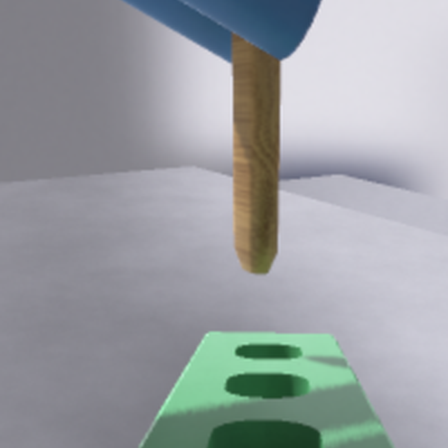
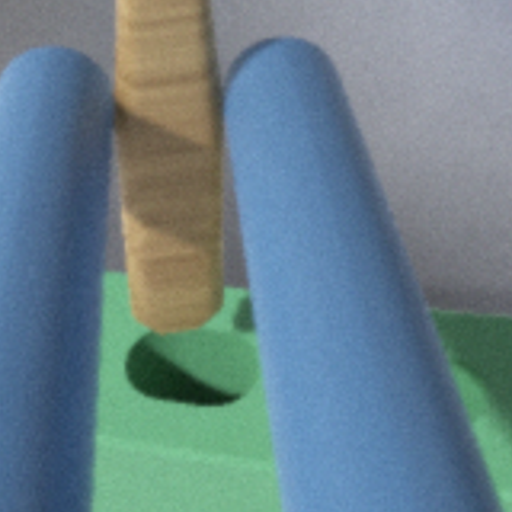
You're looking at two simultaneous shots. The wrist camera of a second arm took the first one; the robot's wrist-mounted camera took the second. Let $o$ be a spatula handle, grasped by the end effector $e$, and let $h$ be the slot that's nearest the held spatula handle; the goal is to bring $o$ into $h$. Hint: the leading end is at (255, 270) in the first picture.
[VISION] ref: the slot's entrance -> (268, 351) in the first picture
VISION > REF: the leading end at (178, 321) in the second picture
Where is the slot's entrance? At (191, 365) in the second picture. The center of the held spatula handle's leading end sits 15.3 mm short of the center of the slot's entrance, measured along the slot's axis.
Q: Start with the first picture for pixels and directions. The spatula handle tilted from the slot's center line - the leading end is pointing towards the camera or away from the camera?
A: Away
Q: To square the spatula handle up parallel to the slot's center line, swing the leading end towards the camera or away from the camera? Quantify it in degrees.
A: Towards, 7°
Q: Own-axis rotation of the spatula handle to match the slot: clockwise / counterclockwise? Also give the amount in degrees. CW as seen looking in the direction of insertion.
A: Clockwise, 25°
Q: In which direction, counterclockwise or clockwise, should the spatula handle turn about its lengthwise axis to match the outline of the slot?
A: Clockwise
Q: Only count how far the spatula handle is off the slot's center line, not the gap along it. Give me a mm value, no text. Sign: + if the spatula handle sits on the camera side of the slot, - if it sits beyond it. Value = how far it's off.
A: 1.0
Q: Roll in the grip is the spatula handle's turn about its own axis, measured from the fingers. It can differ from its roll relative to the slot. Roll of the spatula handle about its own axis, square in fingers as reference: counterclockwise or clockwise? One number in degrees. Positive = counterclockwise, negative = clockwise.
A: 7
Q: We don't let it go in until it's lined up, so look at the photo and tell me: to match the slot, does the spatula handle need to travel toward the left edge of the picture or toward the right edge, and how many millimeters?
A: Toward the right edge, 2.8 mm
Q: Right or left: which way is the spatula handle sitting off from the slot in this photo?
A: left
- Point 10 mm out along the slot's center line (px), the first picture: (269, 299)
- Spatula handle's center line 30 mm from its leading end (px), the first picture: (256, 92)
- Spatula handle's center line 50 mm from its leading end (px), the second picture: (166, 57)
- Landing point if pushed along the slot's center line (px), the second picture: (193, 382)
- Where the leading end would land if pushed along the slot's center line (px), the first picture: (254, 351)
